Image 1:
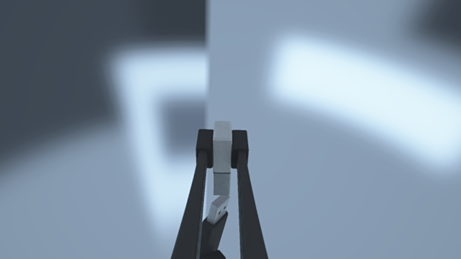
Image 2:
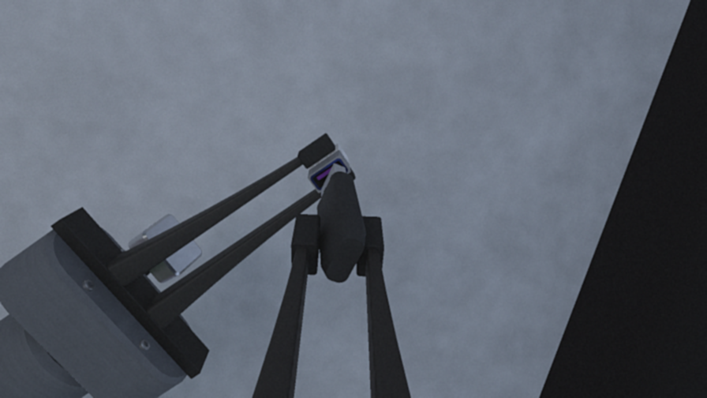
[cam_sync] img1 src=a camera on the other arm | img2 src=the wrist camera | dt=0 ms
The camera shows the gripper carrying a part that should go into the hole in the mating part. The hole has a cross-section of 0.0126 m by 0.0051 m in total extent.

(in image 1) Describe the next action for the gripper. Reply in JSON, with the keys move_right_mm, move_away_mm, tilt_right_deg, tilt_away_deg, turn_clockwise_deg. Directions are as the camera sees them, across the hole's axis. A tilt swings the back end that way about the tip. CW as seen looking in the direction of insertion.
{"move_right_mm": 0.2, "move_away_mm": -1.5, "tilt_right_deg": 11, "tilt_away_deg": 4, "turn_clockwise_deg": 32}
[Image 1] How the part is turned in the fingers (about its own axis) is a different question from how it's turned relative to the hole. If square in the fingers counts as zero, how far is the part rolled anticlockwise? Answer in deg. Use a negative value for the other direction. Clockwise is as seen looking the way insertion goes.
-23
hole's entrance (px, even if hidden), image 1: [221, 184]
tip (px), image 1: [220, 199]
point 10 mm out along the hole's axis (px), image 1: [221, 199]
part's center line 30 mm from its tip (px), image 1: [209, 240]
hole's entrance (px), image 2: [329, 174]
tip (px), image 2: [332, 179]
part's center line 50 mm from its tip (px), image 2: [344, 256]
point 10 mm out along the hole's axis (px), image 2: [329, 180]
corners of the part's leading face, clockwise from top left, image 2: [333, 162], [345, 167], [331, 195], [320, 190]
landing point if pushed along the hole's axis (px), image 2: [332, 172]
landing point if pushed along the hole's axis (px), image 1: [221, 182]
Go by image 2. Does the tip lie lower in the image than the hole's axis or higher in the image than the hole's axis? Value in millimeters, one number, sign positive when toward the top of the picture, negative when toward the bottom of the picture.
1
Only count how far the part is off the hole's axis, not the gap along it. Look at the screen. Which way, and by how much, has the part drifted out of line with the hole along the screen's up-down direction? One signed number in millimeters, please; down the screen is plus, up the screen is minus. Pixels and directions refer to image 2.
-1 mm
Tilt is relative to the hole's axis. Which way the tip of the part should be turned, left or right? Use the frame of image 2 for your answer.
It should be turned to the right.
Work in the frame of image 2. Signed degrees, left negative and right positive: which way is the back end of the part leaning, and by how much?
+3°
